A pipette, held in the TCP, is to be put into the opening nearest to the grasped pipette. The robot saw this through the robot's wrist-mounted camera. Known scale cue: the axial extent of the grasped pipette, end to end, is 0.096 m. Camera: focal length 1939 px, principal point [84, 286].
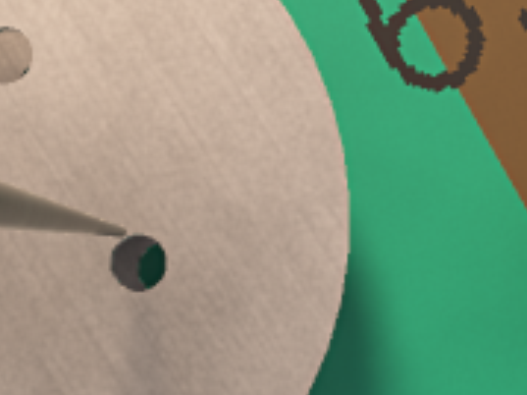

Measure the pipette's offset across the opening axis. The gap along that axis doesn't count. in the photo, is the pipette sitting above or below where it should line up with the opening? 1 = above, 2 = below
1
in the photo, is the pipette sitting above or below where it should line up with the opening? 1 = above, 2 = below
1
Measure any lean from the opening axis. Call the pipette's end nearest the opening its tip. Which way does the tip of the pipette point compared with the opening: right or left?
Right
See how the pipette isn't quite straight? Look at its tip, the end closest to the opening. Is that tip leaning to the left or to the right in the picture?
Right
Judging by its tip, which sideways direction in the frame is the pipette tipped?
Right
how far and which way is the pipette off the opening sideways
1 mm left
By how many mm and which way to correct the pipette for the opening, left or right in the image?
1 mm right
